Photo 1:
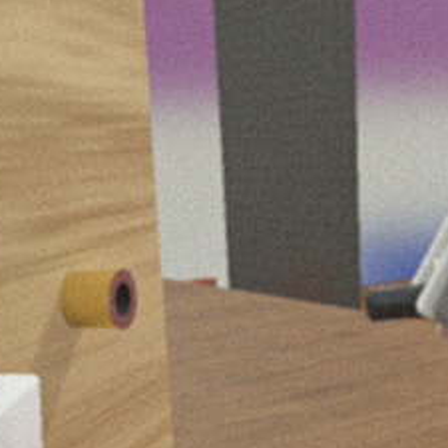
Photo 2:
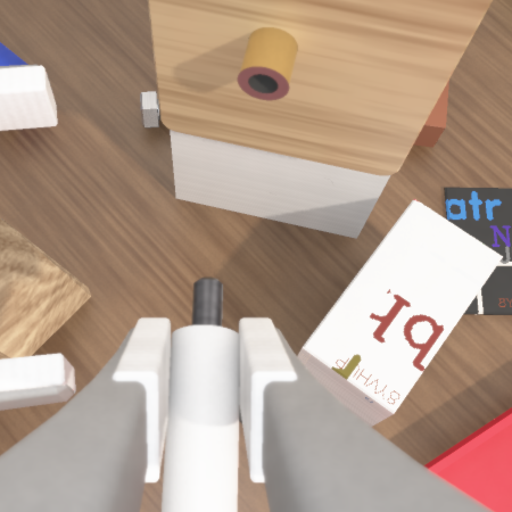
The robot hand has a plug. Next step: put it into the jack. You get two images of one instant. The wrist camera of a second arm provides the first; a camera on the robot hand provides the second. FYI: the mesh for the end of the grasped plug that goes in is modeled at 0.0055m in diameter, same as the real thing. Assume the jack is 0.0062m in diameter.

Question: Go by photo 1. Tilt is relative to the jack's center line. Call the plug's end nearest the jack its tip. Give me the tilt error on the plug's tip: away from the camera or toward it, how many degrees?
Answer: Toward the camera, 11°
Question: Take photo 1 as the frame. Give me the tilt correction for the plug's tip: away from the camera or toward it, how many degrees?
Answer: Away from the camera, 11°
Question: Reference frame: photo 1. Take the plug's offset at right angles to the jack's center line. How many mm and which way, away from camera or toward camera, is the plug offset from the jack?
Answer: 0.8 mm toward the camera.
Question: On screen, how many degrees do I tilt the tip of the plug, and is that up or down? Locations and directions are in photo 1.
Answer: 7°, up
